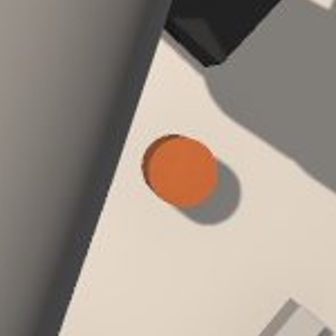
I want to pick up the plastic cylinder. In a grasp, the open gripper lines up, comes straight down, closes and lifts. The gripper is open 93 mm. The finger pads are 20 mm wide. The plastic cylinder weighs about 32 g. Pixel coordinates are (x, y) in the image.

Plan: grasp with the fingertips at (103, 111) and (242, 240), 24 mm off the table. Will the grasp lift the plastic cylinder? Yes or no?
Yes
